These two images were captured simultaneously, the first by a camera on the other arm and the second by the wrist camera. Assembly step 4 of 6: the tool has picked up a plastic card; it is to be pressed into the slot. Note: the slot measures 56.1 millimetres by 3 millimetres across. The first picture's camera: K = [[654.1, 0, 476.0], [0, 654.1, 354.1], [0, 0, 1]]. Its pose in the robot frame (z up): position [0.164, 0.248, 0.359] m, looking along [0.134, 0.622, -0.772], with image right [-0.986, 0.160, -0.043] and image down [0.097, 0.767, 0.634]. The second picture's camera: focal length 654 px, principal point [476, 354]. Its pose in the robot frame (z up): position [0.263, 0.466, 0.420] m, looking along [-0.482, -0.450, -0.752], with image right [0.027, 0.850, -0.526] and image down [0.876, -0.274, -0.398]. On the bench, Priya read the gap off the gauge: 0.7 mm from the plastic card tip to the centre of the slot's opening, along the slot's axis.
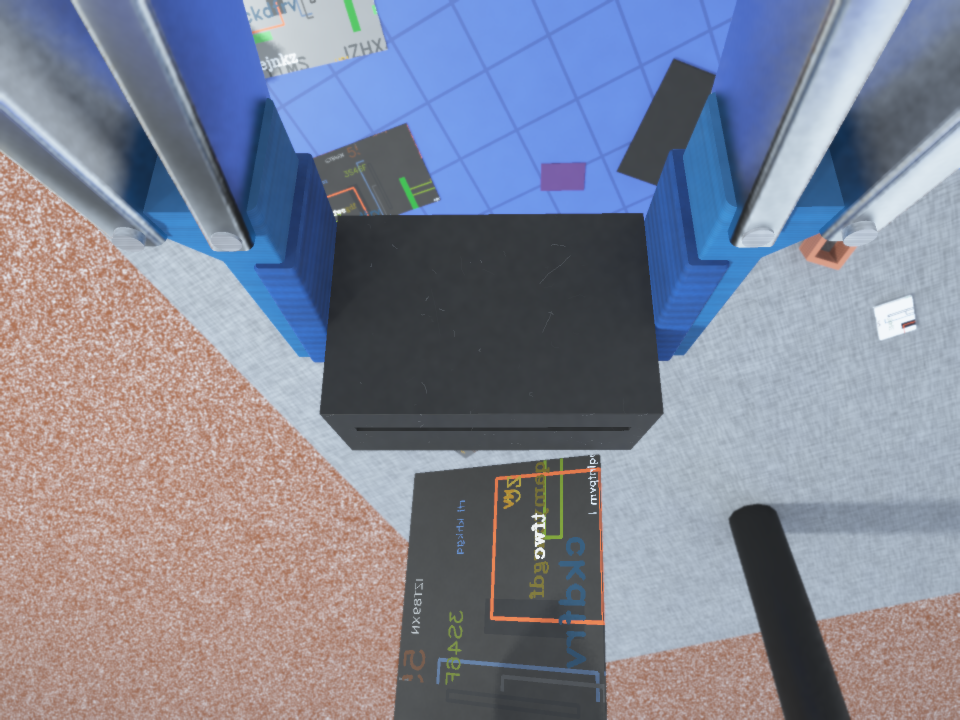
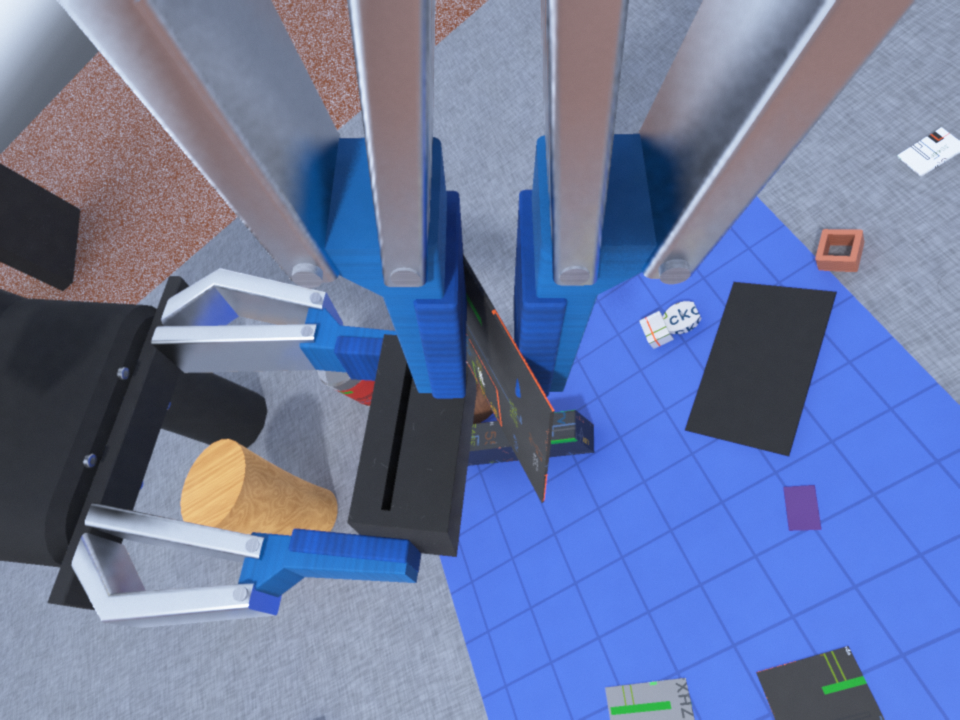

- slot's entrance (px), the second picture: [400, 424]
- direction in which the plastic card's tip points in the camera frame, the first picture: [0.05, -0.92, 0.39]
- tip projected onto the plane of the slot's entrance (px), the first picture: [499, 461]
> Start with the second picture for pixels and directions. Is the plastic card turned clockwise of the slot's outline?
No.
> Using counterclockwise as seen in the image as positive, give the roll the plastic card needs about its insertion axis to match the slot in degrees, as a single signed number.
-33
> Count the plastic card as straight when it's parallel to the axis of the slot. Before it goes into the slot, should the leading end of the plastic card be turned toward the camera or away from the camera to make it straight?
toward
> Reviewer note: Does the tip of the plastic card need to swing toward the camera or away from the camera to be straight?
The tip needs to swing 2° toward the camera.
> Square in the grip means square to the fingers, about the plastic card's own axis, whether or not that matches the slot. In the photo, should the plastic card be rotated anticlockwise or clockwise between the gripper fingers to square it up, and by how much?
It should be rotated 26° clockwise between the fingers.
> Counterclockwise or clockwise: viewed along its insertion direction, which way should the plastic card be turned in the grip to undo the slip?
It should be turned clockwise in the grip.
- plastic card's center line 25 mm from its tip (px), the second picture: [499, 400]
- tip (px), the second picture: [502, 427]
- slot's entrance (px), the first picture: [492, 429]
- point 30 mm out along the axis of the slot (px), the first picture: [493, 584]
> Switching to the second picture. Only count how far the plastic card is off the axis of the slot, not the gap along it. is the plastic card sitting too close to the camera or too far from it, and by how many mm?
too close to the camera, 9 mm
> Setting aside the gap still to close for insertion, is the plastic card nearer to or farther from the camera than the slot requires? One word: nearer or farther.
nearer
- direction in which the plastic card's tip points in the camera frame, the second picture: [0.07, 0.40, 0.91]
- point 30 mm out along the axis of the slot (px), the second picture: [385, 387]
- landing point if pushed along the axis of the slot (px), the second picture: [502, 428]
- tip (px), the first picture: [499, 464]
